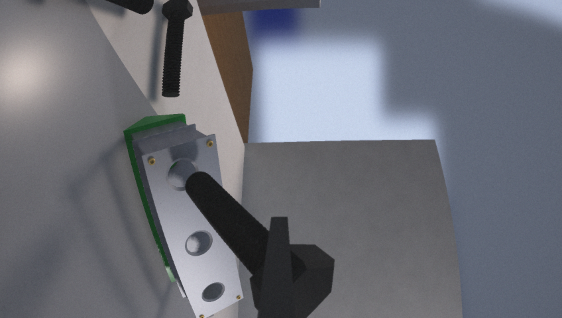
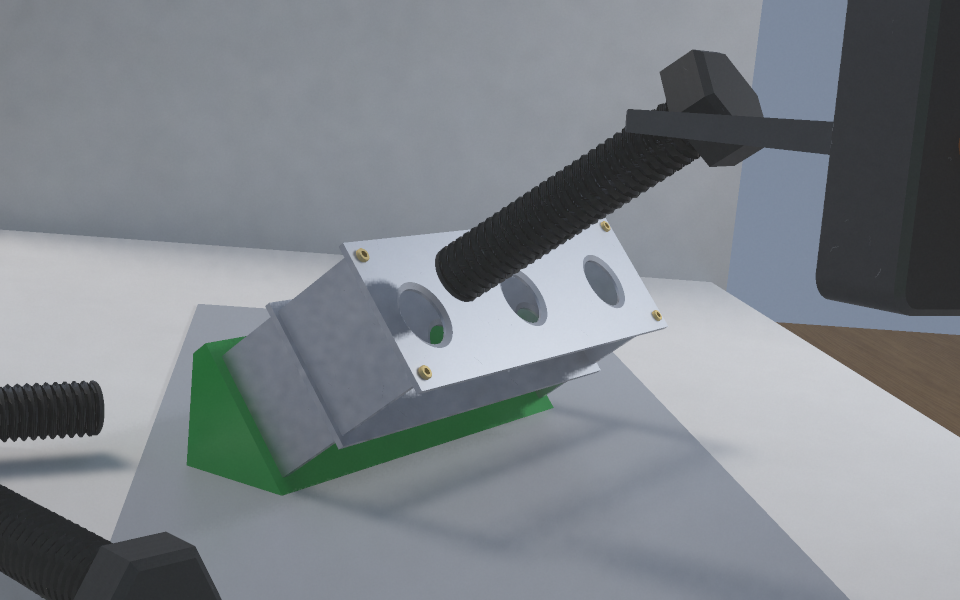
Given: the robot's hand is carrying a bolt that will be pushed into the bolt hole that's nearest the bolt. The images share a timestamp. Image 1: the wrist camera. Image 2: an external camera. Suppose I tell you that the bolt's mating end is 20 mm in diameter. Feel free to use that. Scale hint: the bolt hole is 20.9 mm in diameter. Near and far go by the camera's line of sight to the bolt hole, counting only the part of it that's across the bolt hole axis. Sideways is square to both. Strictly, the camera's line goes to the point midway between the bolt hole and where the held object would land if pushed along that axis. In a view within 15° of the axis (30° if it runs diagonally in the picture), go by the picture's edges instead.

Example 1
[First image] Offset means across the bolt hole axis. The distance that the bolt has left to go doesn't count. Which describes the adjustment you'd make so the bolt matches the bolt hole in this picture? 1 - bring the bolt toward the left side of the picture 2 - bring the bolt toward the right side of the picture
1

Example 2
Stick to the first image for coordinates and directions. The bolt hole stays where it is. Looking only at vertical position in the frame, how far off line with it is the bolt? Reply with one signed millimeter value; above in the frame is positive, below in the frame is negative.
-3.3 mm

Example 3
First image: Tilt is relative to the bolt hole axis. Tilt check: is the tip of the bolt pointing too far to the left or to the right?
right

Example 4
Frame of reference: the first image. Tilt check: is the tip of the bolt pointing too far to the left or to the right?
right
